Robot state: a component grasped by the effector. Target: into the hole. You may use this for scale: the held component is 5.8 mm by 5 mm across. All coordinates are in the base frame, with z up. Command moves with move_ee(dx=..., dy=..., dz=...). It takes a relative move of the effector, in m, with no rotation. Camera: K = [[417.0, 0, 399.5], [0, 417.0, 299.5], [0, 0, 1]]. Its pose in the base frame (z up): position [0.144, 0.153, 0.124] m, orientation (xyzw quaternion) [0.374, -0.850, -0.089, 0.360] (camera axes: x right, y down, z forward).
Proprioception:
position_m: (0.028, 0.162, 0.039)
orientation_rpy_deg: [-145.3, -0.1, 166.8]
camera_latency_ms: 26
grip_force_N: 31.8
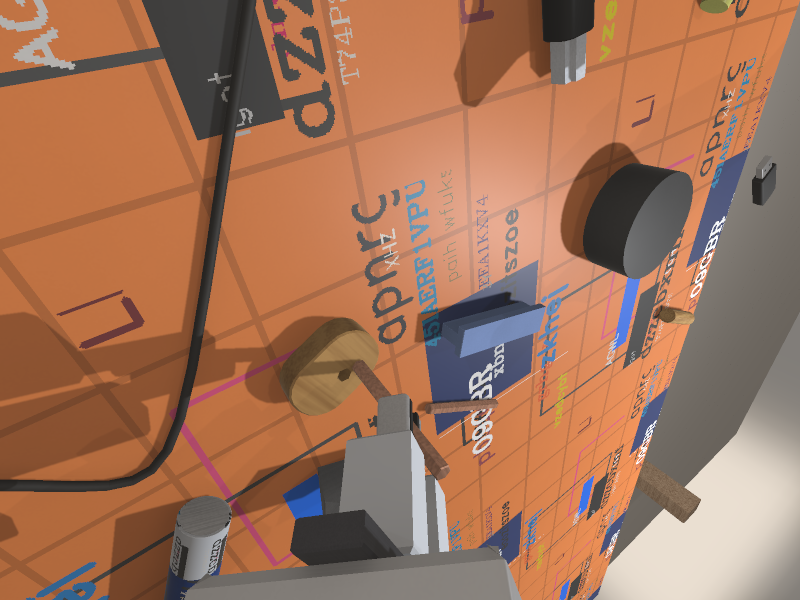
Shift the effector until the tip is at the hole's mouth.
move_ee(dx=0.002, dy=0.006, dz=0.000)
